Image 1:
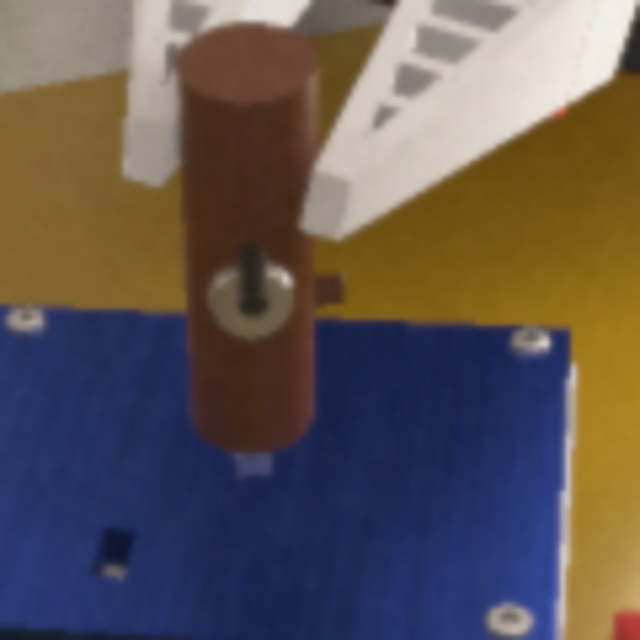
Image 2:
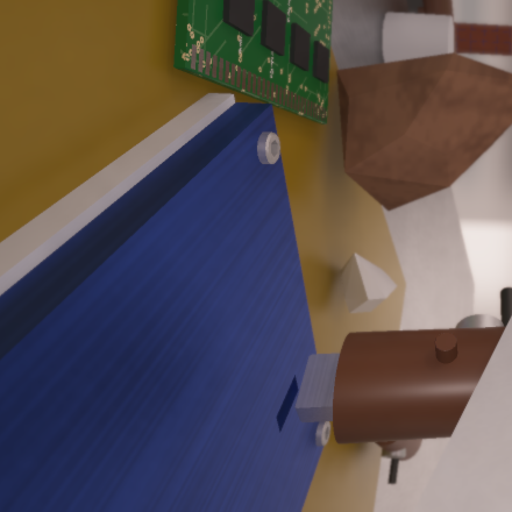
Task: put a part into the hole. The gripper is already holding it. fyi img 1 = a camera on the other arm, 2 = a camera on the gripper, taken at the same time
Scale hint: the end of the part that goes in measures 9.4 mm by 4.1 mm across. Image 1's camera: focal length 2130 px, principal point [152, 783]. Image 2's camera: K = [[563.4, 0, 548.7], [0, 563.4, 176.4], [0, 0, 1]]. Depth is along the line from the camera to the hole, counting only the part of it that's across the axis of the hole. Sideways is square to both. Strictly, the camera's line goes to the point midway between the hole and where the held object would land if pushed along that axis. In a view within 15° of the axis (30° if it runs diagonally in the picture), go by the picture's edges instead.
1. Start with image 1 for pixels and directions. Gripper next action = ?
Swing the part's back end 4° further from the camera, pivoting on its leading end. Turn it 9° clockwise, as seen from its back end. Move the part 17.6 mm to the left and 7.1 mm nearer to the camera. Then slide it straight in.
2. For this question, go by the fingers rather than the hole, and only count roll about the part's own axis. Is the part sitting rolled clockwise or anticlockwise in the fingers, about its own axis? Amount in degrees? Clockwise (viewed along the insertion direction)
anticlockwise, 17°
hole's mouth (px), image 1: [112, 552]
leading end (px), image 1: [252, 452]
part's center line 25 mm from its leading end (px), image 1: [250, 274]
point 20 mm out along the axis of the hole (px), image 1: [101, 412]
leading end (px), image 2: [304, 387]
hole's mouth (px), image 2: [287, 402]
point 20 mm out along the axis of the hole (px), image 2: [396, 403]
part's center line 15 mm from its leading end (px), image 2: [401, 383]
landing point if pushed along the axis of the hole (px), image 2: [248, 387]
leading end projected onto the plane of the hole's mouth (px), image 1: [254, 511]
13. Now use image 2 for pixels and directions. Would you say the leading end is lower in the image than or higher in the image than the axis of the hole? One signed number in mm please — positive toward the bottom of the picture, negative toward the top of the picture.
-2.5
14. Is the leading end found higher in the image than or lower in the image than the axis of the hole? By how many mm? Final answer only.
higher, 2.5 mm
